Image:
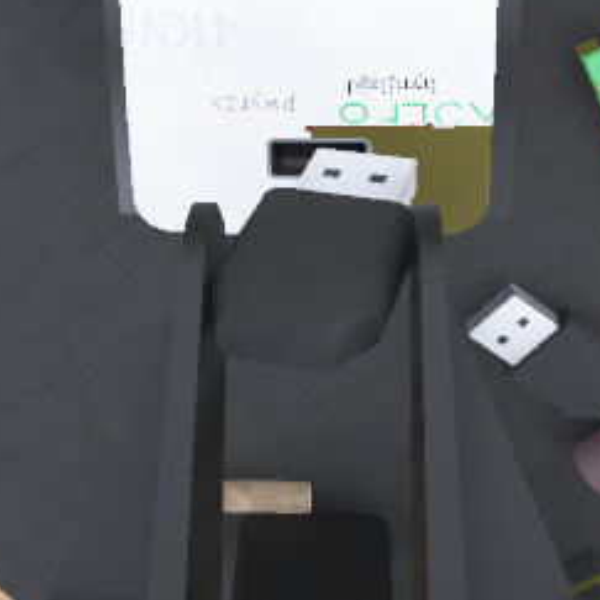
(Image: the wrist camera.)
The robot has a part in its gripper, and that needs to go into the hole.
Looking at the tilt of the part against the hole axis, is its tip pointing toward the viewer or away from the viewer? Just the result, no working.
Toward
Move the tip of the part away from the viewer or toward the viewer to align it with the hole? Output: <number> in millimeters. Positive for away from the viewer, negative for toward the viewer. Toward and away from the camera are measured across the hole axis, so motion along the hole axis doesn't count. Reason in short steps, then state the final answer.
Tip at (367, 169), hole at (318, 159)
Gap along the axis ≈ 13.1 mm
Pushed straight in, it lands at (366, 122)
Its miss has a component of 38.1 px toward the viewer
Scale that way ≈ 6.81 px/mm
Offset = 38.1 / 6.81 = 5.6 mm
=> 5.6
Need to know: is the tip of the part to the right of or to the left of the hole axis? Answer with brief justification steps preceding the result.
Tip at (367, 169), hole at (318, 159)
Gap along the axis ≈ 13.1 mm
Pushed straight in, it lands at (366, 122)
Its miss has a component of 46.4 px to the right
Scale that way ≈ 7.75 px/mm
Offset = 46.4 / 7.75 = 6.0 mm
=> Right
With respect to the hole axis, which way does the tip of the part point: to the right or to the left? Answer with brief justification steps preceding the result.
Tip at (367, 169)
30 mm back along its center line: (290, 314)
If it were straight, that would be at (369, 311)
The difference has a component of 79.0 px to the left
At about 10.53 px/mm, that's 79.0 / 10.53 = 7.5 mm
Its back end leans asin(7.5 / 30) = 14° that way, so its tip points to the right
=> Right
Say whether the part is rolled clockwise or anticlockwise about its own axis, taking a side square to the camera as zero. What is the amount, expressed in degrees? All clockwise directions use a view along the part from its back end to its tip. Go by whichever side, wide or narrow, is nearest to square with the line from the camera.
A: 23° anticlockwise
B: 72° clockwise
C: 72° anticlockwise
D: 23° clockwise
A
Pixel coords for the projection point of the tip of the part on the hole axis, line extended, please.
(315, 208)
